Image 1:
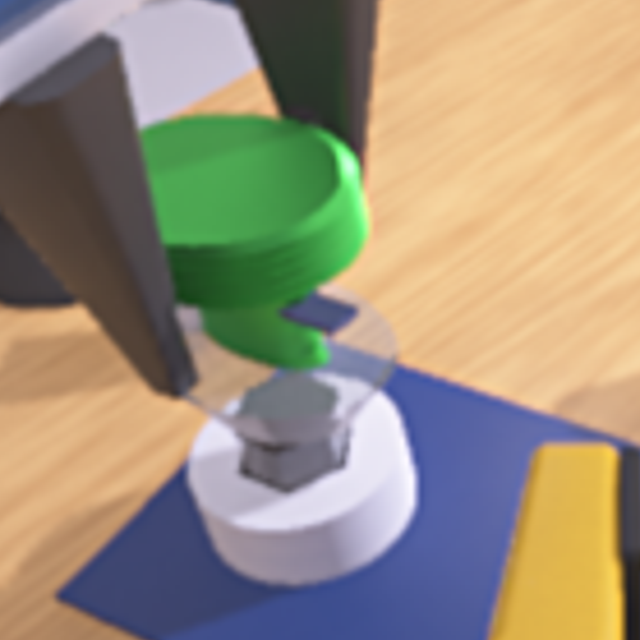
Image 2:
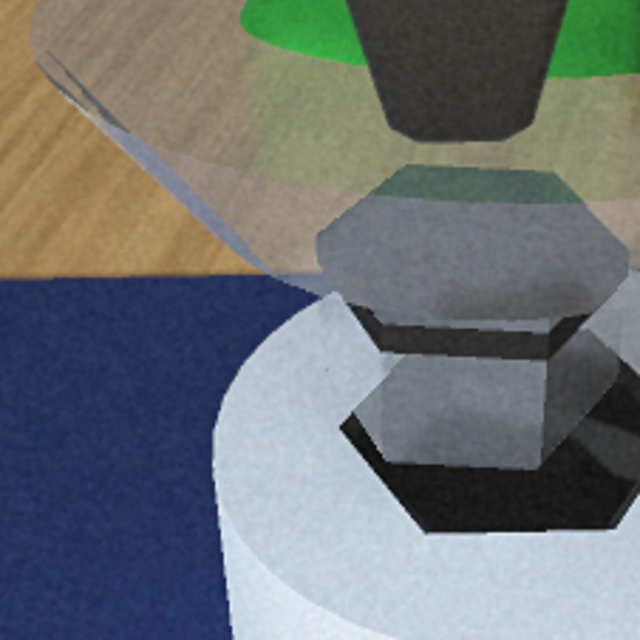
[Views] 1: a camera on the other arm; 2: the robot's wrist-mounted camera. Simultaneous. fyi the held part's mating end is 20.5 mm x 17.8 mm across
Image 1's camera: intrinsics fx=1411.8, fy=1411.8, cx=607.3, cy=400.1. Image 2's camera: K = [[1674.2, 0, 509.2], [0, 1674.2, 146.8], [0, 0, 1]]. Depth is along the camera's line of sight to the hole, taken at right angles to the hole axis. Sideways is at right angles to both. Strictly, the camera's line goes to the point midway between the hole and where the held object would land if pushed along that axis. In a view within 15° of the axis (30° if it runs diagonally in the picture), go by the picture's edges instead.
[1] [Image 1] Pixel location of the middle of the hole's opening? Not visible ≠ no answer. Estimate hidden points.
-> (295, 448)

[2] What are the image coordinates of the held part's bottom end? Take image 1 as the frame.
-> (299, 452)

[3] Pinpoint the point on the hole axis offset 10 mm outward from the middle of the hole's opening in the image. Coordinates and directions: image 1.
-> (284, 411)

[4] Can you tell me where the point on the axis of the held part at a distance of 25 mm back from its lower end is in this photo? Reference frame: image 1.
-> (267, 351)

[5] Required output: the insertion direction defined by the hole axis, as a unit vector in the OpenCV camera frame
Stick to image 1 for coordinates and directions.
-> [0.07, 0.72, 0.69]

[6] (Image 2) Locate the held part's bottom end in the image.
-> (468, 380)

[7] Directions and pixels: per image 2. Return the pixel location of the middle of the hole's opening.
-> (513, 423)

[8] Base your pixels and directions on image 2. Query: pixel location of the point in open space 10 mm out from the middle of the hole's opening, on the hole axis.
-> (514, 306)

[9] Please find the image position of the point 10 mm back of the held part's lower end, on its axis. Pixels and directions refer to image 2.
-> (472, 264)

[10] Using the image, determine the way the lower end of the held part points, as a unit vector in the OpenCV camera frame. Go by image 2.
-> [-0.04, 0.84, 0.54]

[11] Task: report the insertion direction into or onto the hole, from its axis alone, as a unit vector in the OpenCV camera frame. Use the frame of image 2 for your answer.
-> [0.00, 0.85, 0.52]

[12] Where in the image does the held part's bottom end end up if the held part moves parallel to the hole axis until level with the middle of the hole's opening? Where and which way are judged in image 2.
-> (468, 404)

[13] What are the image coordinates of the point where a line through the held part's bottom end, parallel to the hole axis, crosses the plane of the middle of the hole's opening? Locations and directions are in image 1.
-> (301, 460)

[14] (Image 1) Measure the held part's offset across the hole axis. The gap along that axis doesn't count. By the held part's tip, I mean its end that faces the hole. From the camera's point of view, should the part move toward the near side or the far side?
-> Toward the far side.

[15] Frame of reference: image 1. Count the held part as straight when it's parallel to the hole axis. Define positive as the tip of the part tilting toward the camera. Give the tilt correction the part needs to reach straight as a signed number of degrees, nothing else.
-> -2

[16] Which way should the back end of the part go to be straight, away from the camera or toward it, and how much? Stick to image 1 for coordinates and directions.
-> Toward the camera, 2 degrees.

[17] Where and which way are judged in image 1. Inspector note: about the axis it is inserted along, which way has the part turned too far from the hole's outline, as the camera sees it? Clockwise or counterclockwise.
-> clockwise

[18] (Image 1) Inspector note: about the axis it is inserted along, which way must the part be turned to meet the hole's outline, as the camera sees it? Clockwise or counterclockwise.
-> counterclockwise

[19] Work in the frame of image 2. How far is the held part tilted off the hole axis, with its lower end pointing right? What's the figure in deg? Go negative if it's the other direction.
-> -2
